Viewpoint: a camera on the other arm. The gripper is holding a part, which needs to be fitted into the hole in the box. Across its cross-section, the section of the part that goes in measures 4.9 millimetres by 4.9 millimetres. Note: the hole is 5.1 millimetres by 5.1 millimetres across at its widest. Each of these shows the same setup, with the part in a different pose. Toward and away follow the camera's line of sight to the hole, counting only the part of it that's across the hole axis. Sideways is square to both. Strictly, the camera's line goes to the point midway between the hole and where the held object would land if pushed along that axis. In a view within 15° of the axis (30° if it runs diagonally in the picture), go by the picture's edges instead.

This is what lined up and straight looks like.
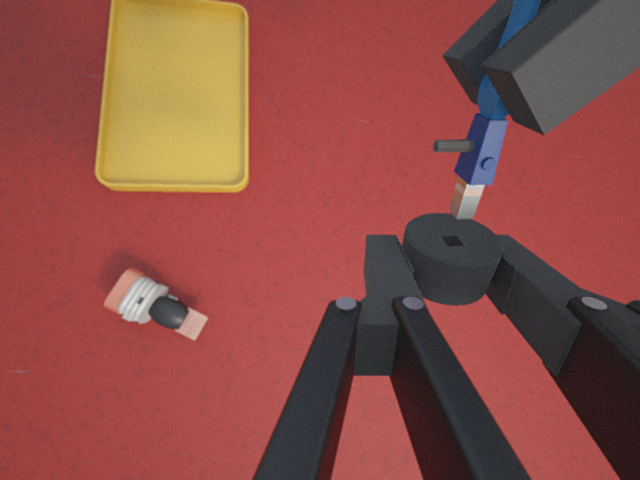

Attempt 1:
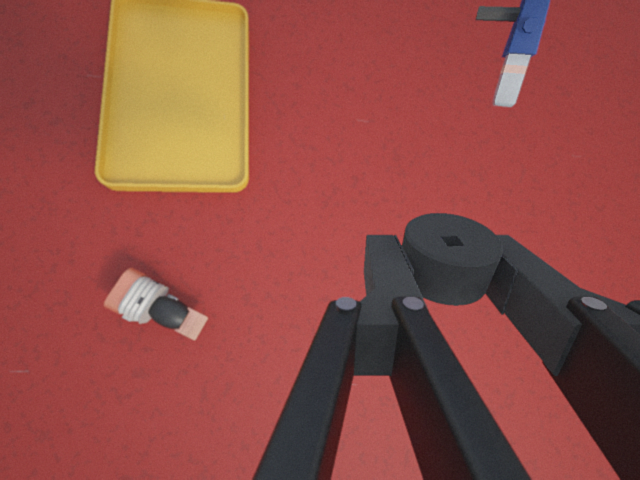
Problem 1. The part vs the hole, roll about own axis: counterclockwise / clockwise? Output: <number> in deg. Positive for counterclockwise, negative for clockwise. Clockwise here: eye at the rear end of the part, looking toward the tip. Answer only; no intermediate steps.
-26
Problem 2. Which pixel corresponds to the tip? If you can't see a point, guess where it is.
(502, 106)

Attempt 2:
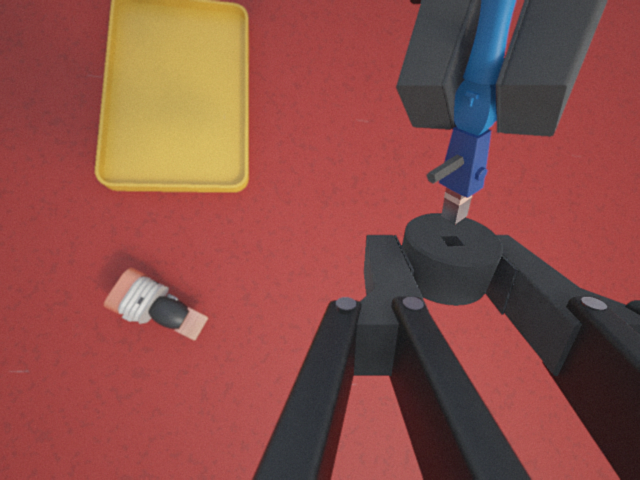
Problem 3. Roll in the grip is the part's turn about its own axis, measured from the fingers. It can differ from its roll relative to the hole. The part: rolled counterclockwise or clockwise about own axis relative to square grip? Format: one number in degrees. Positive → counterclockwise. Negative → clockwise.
-21
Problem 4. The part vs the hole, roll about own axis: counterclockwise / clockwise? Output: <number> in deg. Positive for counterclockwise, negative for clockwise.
28
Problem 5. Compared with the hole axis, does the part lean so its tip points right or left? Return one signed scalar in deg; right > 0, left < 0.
3
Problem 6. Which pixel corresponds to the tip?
(453, 218)

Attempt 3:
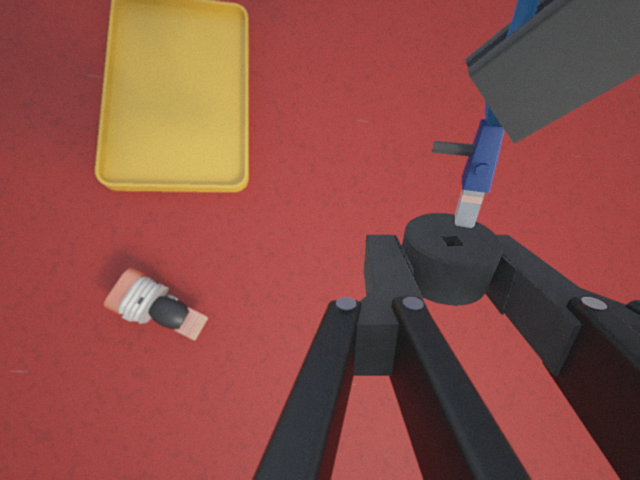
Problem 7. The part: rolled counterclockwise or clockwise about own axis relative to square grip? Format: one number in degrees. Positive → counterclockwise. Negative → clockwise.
0
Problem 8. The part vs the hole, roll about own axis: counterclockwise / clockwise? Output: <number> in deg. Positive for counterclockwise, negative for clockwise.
-25
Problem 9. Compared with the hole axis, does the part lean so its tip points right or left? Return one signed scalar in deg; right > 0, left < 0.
1
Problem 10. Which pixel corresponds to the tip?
(463, 223)

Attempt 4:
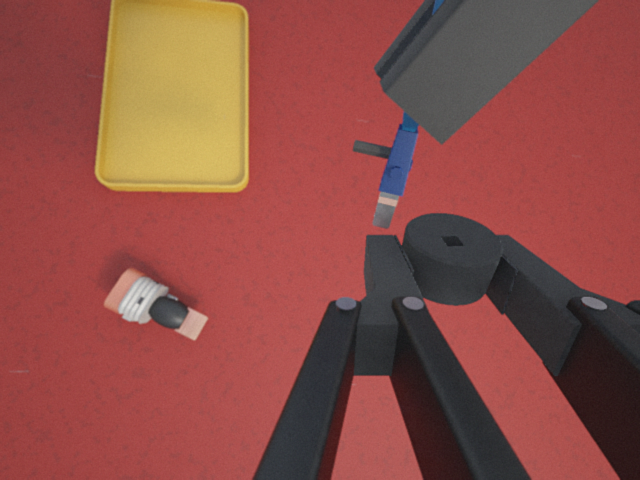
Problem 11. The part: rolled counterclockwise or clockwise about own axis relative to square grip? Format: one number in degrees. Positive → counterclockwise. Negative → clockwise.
-11
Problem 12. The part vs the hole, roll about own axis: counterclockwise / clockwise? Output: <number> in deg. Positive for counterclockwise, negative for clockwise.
-20
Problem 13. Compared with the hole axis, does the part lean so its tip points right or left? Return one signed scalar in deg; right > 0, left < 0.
-6
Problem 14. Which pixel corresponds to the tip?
(380, 224)
